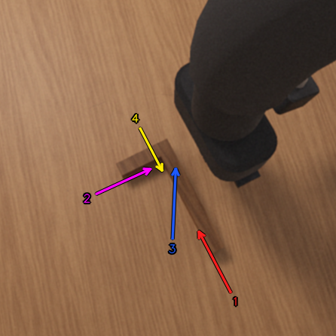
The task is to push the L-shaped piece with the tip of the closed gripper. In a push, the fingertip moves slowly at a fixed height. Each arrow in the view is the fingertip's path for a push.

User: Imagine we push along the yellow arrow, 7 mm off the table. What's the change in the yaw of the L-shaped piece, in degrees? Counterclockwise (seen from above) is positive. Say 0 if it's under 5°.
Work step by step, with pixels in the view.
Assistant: The push goes from [140, 128] to [162, 170].
In the view, it goes mostly down.
The center of mass is at [175, 186].
The push's line passes through the center of mass.
Pushing down, through the center of mass, slides it with almost no turn.
Answer: 0
